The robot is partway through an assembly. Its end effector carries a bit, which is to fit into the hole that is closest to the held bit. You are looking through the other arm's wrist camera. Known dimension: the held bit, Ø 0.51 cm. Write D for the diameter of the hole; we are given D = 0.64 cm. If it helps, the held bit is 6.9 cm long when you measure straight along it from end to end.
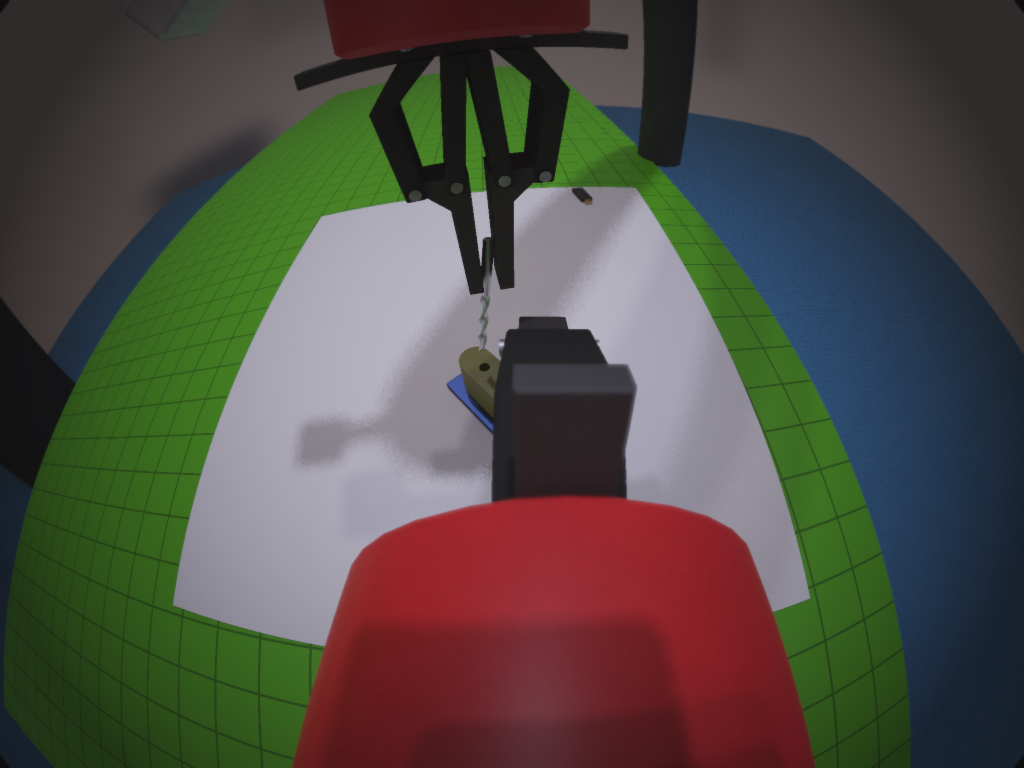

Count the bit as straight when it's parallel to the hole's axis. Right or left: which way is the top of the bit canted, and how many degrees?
Right, 9 degrees
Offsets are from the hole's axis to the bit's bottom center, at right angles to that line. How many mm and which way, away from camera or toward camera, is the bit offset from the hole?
2.3 mm toward the camera.
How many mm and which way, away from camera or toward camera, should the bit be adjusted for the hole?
2.3 mm away from the camera.
